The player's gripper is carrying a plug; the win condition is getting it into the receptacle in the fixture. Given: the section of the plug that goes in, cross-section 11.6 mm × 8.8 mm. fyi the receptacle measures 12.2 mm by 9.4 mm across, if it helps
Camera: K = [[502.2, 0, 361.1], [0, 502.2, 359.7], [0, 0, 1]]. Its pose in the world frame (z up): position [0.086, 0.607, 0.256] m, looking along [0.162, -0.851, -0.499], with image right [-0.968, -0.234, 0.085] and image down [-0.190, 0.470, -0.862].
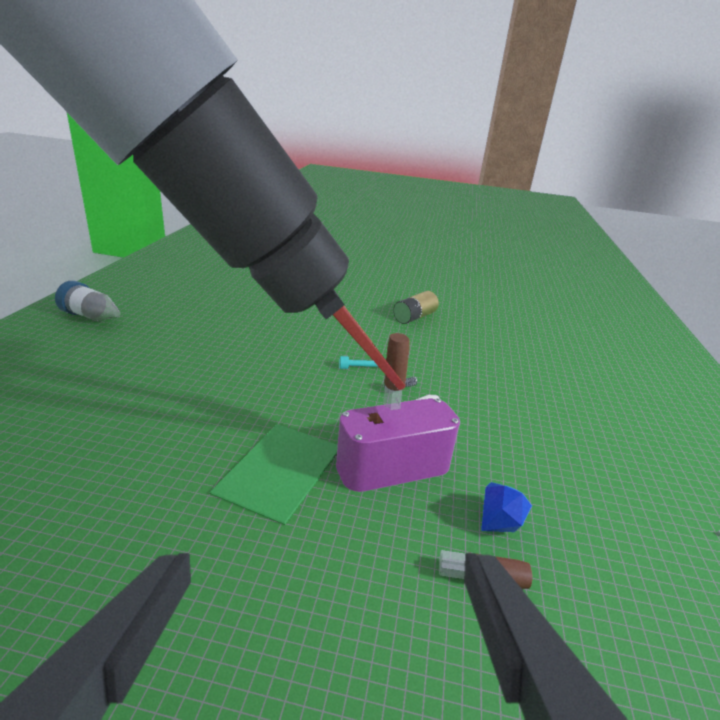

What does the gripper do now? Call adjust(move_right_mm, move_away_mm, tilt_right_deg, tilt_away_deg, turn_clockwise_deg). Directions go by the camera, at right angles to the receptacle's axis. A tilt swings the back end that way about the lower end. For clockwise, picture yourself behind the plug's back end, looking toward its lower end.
adjust(-9.5, -5.0, 2, -3, -4)
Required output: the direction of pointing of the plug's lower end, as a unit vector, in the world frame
[-0.04, 0.05, -1.00]
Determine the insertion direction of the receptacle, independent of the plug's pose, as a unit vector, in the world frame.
[0.00, 0.00, -1.00]
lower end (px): [392, 405]
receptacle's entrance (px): [376, 418]
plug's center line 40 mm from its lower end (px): [398, 350]
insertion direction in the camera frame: [-0.09, 0.86, 0.50]
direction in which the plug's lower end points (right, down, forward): [-0.06, 0.89, 0.45]
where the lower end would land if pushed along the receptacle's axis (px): [390, 415]
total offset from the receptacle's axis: 11 mm
